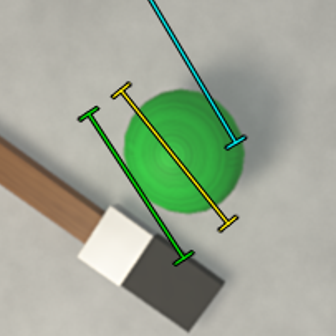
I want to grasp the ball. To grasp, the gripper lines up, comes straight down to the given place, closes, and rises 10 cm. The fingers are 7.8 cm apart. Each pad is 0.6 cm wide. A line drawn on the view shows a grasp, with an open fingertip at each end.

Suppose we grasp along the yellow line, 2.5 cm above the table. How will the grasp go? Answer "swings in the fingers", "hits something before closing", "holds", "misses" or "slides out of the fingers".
holds
